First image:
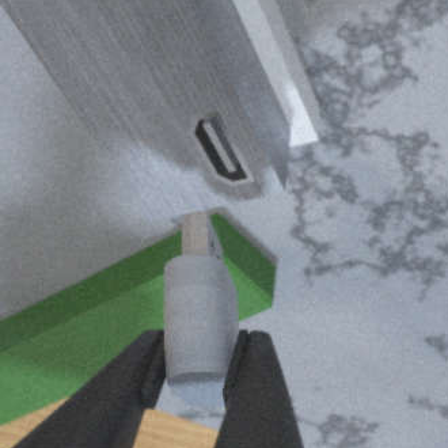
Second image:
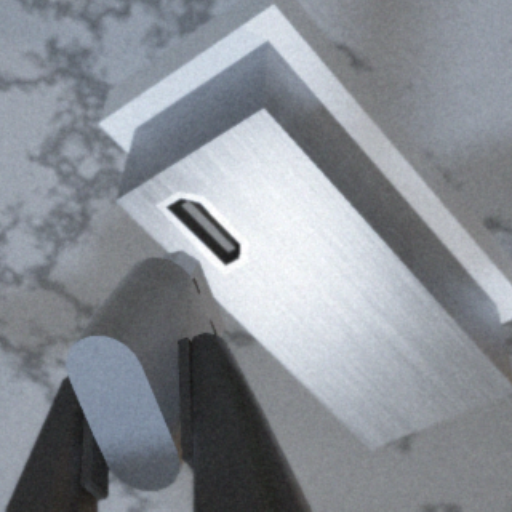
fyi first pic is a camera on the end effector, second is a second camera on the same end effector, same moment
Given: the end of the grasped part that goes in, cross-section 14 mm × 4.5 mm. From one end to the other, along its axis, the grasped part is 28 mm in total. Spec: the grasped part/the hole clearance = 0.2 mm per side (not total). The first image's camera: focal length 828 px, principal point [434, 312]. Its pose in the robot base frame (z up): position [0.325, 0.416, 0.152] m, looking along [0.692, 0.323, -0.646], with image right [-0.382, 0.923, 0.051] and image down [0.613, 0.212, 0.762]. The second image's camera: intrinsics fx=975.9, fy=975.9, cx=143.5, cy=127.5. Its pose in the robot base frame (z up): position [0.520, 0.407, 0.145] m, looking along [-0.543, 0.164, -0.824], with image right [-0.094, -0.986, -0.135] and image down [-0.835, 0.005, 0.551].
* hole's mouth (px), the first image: [219, 151]
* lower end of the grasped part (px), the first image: [201, 231]
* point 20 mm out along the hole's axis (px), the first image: [205, 228]
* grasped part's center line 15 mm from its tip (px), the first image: [203, 312]
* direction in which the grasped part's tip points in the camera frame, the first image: [-0.12, -0.92, 0.37]
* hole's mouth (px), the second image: [208, 230]
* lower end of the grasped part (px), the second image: [198, 296]
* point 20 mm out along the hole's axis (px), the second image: [196, 325]
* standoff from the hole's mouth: 17.8 mm
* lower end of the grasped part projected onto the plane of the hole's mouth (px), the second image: [208, 213]
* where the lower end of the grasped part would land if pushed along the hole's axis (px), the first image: [214, 163]
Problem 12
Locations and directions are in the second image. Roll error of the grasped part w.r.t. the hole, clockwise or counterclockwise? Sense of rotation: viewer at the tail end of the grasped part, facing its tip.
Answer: clockwise
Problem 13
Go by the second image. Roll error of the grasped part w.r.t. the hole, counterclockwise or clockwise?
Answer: clockwise
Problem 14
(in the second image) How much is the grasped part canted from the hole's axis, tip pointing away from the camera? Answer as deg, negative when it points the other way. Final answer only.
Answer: +14
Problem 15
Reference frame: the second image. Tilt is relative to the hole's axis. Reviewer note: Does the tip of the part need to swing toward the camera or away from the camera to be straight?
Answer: The tip needs to swing 14° toward the camera.
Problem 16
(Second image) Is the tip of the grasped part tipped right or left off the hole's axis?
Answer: right
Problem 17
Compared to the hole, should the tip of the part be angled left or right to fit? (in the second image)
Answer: Left.
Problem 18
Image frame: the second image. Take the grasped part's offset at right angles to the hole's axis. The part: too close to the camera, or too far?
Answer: Too close
